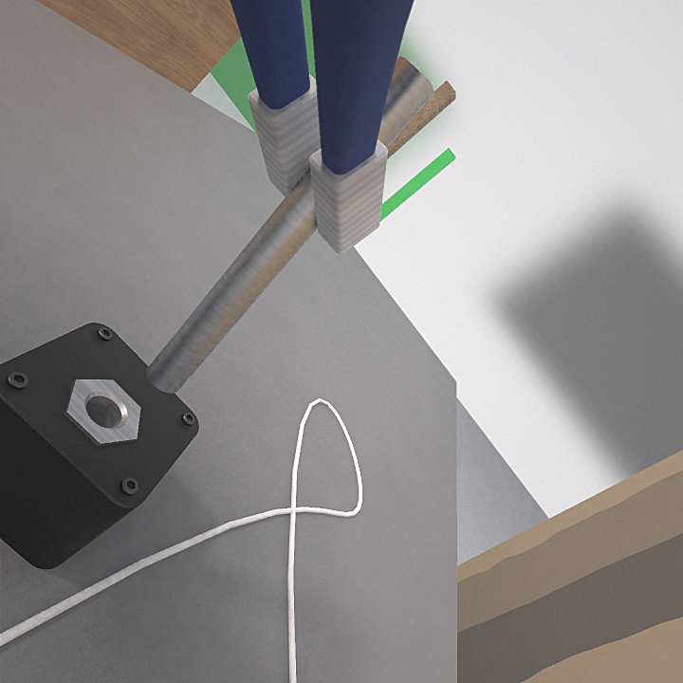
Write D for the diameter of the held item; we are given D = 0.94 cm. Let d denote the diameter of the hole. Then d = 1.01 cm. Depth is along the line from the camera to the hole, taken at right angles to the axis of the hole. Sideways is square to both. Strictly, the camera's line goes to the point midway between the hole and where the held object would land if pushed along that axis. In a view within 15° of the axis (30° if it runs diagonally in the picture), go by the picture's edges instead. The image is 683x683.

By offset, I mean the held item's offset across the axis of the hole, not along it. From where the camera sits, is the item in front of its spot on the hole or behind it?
in front
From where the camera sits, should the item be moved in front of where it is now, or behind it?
behind
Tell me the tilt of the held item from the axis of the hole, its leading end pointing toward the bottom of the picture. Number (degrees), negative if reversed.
7.9
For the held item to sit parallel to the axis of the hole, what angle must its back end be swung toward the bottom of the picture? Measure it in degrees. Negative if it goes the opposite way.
7.9
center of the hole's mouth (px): [106, 409]
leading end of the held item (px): [163, 378]
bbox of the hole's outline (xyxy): [88, 393, 124, 426]
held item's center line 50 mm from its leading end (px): [288, 228]
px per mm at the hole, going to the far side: 2.8
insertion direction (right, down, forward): [-0.76, 0.58, 0.30]
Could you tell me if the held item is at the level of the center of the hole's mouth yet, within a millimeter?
no
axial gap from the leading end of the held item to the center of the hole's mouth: 20.9 mm
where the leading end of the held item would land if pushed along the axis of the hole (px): [113, 422]
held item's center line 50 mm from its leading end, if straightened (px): [310, 252]
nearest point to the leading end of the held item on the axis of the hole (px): [156, 365]
